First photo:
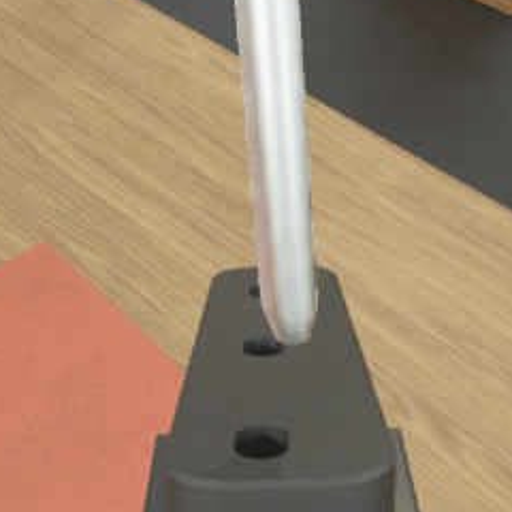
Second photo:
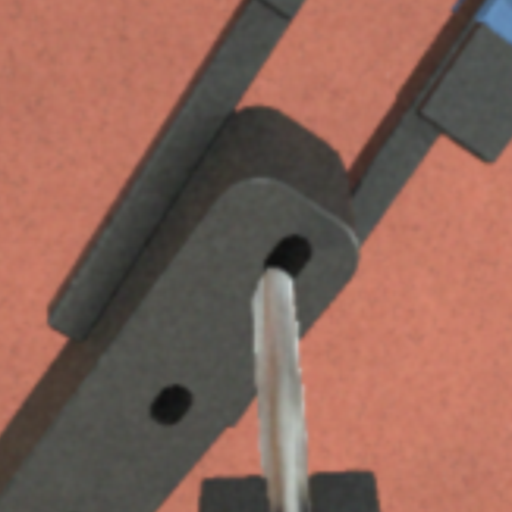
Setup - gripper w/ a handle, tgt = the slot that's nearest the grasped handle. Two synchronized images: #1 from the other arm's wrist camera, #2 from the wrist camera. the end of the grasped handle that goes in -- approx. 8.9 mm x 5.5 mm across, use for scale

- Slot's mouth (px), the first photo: (261, 441)
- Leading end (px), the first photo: (292, 338)
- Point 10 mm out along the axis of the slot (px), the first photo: (258, 365)
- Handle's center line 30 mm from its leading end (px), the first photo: (271, 63)
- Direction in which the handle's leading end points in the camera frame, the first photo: [0.08, 0.94, 0.34]
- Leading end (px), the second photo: (271, 281)
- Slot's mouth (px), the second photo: (287, 259)
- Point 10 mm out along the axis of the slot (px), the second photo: (289, 285)
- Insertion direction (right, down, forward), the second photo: [-0.03, -0.57, 0.82]
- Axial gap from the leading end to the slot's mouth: 13.3 mm
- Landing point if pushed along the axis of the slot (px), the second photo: (270, 246)
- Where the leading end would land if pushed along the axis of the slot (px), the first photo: (294, 441)

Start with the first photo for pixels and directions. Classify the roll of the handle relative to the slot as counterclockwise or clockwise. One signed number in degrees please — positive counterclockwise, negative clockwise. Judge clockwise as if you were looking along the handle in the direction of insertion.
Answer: 18

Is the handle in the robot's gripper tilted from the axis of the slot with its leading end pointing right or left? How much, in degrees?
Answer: Right, 3 deg

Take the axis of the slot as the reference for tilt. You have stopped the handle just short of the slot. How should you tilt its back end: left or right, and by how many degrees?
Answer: Right, 3°

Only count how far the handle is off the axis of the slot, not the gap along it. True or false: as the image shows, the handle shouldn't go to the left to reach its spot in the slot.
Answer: False

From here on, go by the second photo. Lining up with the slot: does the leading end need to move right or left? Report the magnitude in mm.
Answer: Right, 3.0 mm

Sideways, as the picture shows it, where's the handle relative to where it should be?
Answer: Too far left
